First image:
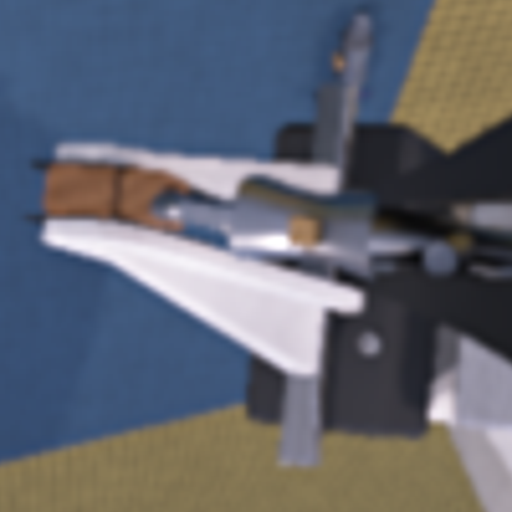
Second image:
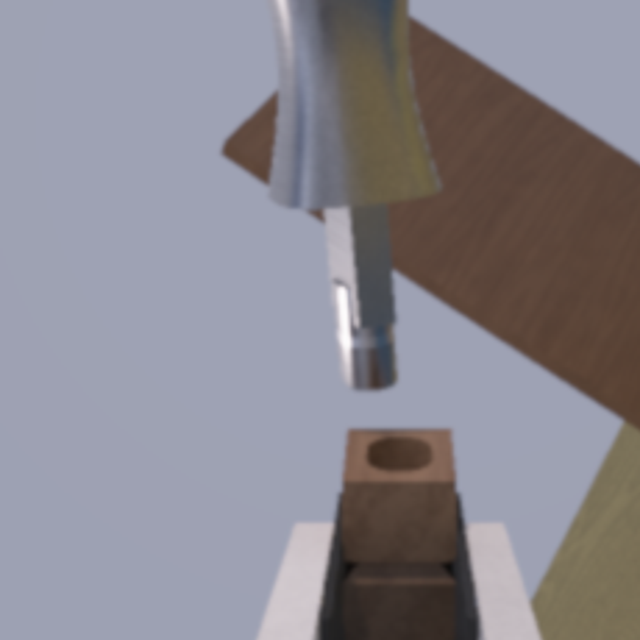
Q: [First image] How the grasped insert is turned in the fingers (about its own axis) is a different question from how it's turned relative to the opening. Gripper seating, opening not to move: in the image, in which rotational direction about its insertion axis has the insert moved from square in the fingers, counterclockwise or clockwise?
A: Counterclockwise

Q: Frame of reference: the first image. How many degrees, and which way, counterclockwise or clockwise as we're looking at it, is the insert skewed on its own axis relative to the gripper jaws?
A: 7.4 degrees counterclockwise

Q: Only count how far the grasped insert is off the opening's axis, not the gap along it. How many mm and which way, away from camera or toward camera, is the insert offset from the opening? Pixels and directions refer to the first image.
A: 10.2 mm toward the camera.

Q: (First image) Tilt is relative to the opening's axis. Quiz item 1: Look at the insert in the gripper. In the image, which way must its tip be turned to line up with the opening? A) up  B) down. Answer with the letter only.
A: B

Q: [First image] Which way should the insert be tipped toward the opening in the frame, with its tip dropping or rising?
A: dropping

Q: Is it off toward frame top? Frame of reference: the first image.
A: No

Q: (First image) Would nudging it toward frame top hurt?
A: No

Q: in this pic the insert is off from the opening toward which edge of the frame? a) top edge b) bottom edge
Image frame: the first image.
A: b

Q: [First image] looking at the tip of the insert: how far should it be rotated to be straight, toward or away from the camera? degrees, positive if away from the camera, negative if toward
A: -2.4°

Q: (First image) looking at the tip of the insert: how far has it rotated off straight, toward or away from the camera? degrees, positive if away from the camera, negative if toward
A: +2.4°

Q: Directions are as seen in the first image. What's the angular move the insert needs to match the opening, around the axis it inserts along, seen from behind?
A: 16.9 degrees clockwise

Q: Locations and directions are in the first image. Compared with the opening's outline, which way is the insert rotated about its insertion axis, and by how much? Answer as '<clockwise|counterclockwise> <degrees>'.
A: counterclockwise 16.9
